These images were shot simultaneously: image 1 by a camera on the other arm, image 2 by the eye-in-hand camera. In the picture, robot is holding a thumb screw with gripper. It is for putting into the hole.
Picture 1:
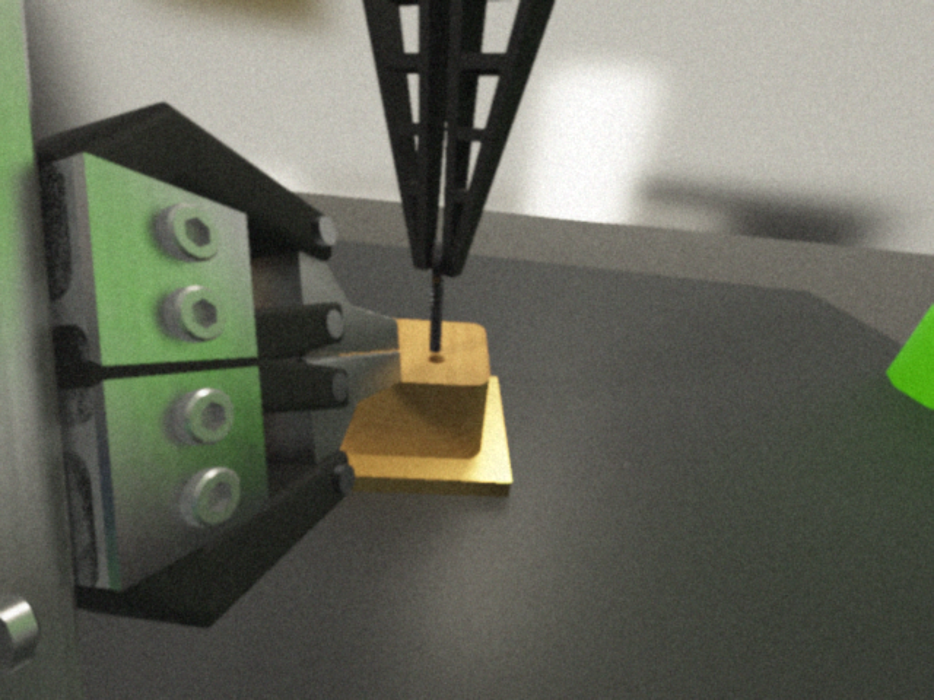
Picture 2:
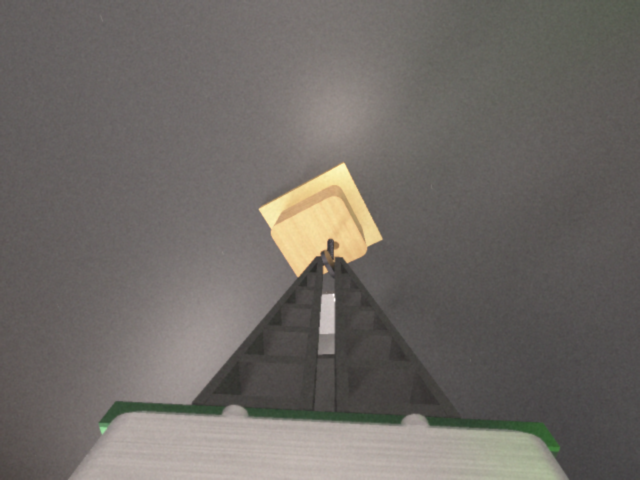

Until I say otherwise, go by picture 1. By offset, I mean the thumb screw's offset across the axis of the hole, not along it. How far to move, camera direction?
3.8 mm toward the camera.
